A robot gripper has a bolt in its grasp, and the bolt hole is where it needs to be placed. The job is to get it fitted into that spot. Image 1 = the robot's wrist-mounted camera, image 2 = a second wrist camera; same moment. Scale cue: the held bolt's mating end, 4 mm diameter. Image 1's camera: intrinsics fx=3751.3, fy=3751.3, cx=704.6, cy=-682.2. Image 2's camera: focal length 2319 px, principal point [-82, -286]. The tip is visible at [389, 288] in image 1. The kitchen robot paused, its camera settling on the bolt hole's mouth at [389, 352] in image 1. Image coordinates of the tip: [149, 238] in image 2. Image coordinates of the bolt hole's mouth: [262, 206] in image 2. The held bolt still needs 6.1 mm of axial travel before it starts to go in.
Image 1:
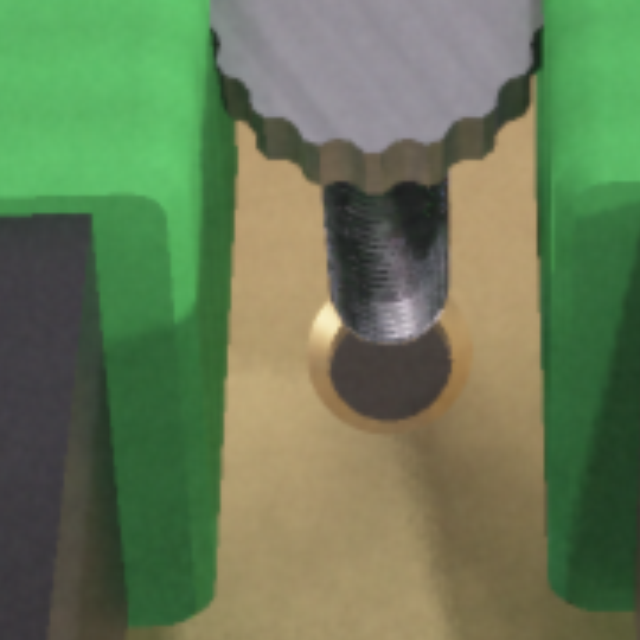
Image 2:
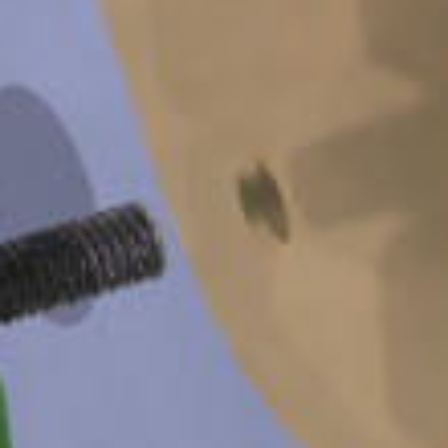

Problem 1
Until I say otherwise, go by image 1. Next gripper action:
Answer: It's lined up and straight, so slide it straight in.
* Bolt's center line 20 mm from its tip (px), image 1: [379, 41]
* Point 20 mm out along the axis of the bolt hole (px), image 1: [377, 123]
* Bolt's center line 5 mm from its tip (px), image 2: [55, 267]
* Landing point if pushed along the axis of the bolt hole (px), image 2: [262, 204]
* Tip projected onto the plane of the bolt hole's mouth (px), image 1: [392, 352]
